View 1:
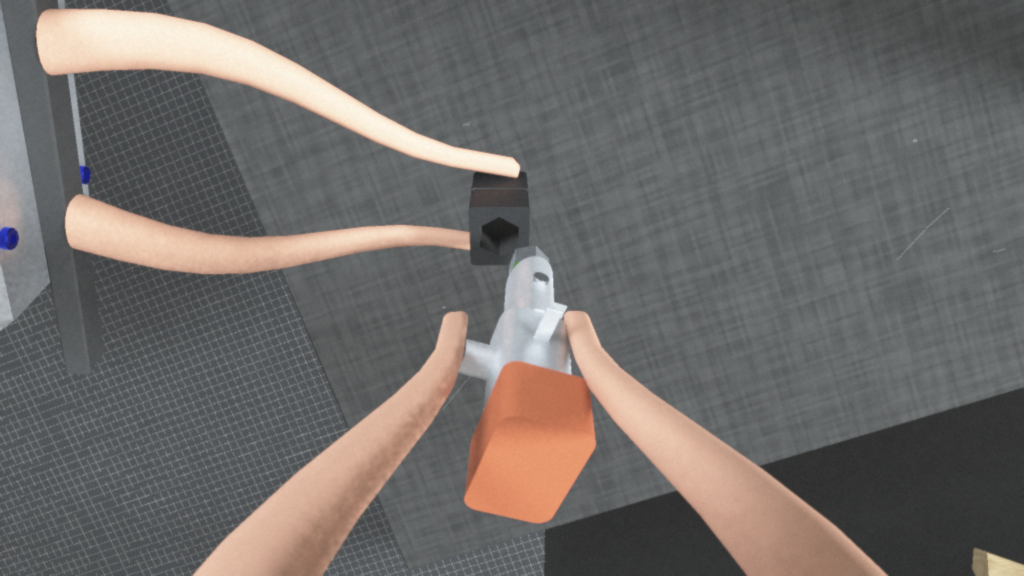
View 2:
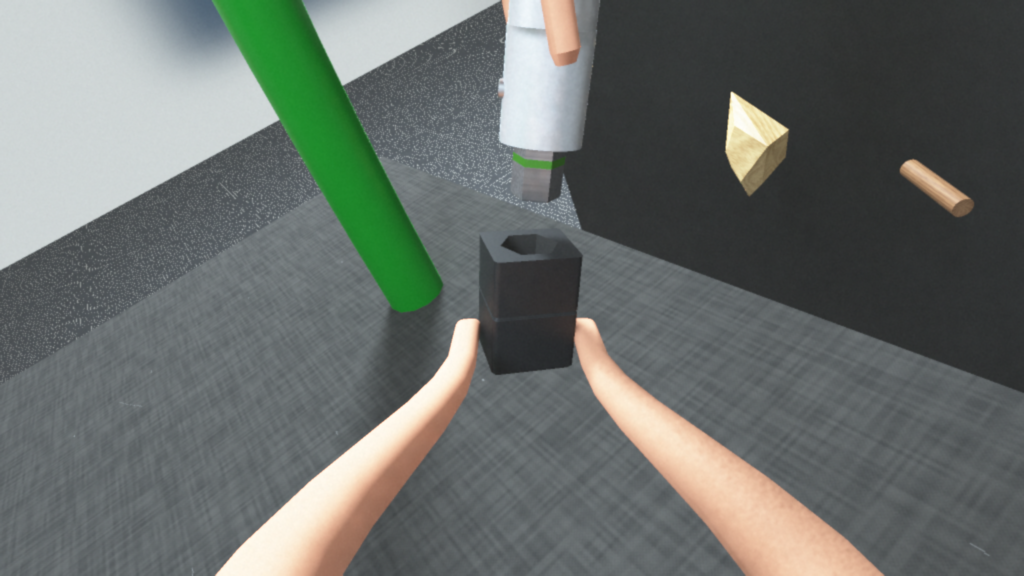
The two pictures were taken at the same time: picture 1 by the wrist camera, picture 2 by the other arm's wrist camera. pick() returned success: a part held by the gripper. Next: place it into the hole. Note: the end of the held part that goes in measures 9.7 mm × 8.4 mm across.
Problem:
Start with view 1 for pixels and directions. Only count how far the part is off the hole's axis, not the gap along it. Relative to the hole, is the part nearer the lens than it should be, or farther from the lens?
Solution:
Farther

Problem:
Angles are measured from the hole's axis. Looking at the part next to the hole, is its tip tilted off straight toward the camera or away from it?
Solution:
Its tip is tilted off toward the camera.

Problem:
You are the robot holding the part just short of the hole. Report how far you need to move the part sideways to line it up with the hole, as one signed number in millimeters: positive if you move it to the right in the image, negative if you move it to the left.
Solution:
-7 mm

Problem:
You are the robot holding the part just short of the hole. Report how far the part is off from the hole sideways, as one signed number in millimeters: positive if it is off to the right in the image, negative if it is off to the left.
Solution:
+7 mm

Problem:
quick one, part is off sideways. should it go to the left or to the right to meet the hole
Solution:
to the left

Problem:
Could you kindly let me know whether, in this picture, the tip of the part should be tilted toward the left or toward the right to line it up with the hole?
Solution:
The tip should be tilted toward the left.

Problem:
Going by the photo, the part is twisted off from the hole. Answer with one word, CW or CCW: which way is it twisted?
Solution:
CW

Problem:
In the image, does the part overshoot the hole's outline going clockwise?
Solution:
Yes.
